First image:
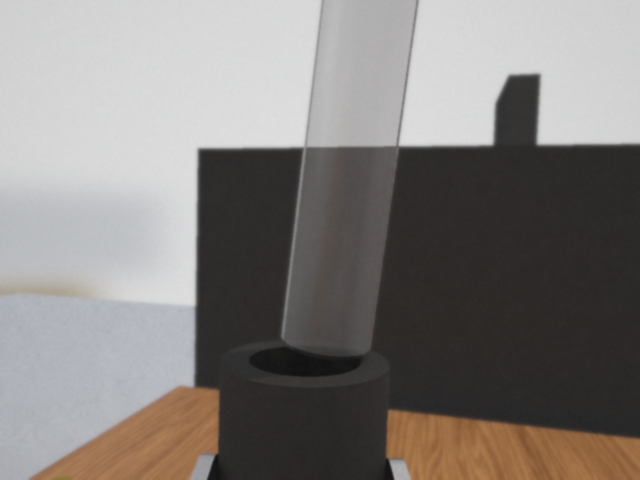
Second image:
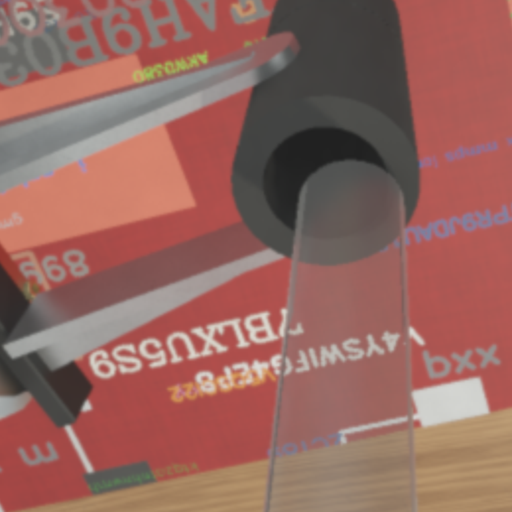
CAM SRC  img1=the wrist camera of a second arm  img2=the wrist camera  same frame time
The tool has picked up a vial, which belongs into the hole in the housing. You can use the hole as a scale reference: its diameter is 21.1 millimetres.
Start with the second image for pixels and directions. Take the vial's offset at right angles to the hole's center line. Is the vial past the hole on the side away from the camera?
Yes

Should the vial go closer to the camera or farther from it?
Closer

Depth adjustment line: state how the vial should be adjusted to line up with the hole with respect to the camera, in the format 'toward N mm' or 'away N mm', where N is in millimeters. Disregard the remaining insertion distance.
toward 2.0 mm

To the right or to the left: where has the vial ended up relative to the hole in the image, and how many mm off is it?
To the right, 4.4 mm

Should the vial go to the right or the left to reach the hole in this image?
The left

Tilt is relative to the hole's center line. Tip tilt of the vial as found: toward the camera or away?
As found, the tip is tilted 6° toward the camera.
